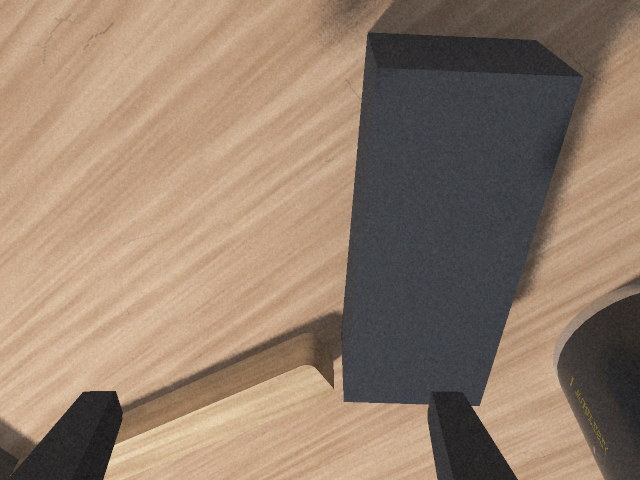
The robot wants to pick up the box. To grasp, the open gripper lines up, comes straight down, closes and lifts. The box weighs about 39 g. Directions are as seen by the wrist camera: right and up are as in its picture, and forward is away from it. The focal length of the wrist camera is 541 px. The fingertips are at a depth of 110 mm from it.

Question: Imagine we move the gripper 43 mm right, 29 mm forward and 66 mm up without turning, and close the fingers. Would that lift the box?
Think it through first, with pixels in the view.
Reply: Open fingertips: (330, 110) and (575, 110)
Their height above the table: 15 mm
Way in: clear.
The fingers overlap it by 17 mm from their tips.
Width at the pads: 45 mm
Once gripped, the pads press on it head-on.
Weight: about 39 g
Center of mass: (429, 240), 39 mm horizontally from the middle of where it's gripped
The pads can hold that.
Answer: Yes.

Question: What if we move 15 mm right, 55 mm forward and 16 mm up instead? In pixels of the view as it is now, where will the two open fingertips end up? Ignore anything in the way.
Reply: (236, 297) and (443, 297)

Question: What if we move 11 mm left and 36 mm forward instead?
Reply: (128, 362) and (362, 362)

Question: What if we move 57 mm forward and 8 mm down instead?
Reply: (187, 372) and (391, 372)
